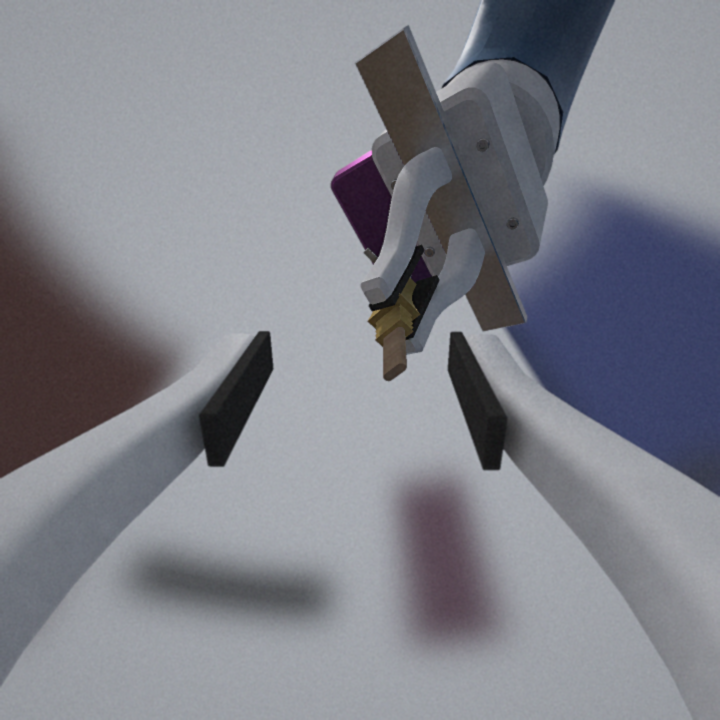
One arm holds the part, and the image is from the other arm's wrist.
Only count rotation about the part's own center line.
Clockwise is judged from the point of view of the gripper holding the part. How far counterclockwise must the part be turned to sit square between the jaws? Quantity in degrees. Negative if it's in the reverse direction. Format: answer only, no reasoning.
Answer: 15.0
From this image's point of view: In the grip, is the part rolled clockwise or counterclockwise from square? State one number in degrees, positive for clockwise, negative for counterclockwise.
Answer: -15.0
